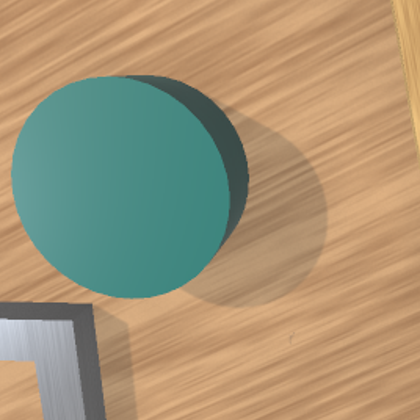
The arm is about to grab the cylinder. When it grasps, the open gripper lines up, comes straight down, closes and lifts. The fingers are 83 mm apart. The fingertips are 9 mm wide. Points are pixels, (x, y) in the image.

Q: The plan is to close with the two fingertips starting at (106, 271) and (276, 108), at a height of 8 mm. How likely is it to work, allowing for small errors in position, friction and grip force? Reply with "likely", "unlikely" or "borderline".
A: likely
